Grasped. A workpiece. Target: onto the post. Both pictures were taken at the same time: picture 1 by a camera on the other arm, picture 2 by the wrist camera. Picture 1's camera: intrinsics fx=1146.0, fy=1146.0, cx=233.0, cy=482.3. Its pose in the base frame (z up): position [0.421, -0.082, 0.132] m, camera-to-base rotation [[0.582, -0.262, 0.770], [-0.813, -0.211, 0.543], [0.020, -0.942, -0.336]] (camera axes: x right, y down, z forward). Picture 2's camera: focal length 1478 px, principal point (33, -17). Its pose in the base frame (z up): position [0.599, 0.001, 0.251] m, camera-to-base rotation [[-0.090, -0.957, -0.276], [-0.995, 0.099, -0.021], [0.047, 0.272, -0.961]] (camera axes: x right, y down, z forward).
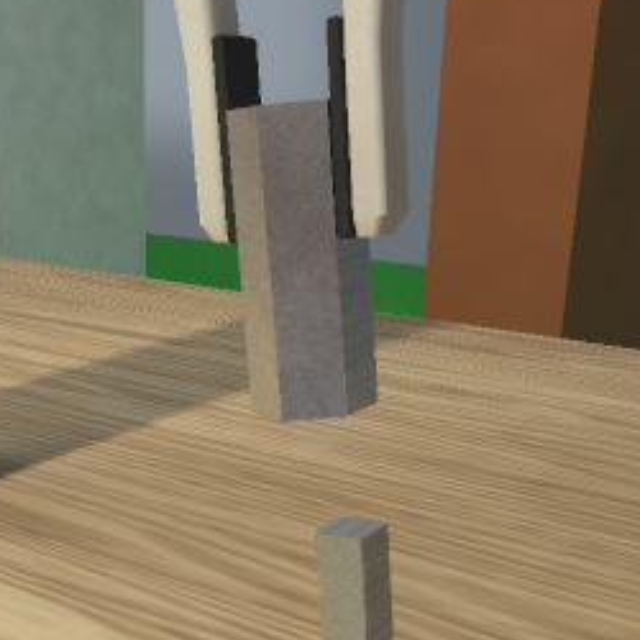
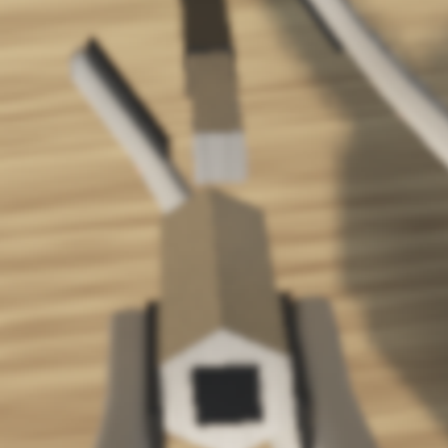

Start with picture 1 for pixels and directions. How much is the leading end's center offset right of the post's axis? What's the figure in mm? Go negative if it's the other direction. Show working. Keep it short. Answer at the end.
Leading end at (315, 408), post at (351, 527)
Gap along the axis ≈ 14.5 mm
Pushed straight on, it lands at (323, 535)
Its miss has a component of 28.6 px left
Scale that way ≈ 8.91 px/mm
Offset = 28.6 / 8.91 = 3.2 mm
Final answer: -3.2

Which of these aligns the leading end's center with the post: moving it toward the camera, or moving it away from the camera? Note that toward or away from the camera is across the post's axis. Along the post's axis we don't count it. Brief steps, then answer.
Picture 1: leading end at (315, 408), post at (351, 527)
Picture 2: leading end at (213, 239), post at (220, 158)
Let g be the gap along the axis, d the offset away from picture 1's camera, and s the offset to the right in picture 1
s ≈ -3.2 mm
In picture 1 it looks 13.1 mm out along the axis: 0.95 g + 0.31 d = 13.1
In picture 2 it looks 8.9 mm out along the axis: 0.39 g - 0.8 d - 0.44 s = 8.9
Solving: g = 14.5 mm, d = -2.3 mm
Final answer: Away

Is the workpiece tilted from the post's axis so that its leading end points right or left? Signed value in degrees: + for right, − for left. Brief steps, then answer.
Leading end at (315, 408)
30 mm back along its center line: (294, 119)
If it were straight, that would be at (296, 119)
The difference has a component of 2.8 px left
At about 9.89 px/mm, that's 2.8 / 9.89 = 0.3 mm
Its rear end leans asin(0.3 / 30) = 1° that way, so its leading end points right
Final answer: 1

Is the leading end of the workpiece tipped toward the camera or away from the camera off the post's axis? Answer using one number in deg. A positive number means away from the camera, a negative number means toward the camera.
1
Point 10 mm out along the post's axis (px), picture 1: (346, 441)
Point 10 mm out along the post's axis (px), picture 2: (224, 192)
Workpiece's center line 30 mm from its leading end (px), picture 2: (226, 386)
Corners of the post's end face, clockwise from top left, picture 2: (192, 135), (244, 132), (247, 180), (195, 183)
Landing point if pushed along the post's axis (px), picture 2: (209, 185)

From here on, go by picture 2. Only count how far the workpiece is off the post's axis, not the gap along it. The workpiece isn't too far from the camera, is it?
Yes, it is.

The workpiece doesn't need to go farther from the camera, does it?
No, it doesn't.

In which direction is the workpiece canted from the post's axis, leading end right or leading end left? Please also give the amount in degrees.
0°

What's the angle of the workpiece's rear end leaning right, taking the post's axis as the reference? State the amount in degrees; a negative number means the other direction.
0

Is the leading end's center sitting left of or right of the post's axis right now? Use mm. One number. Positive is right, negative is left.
-1.7

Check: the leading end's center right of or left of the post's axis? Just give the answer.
Left
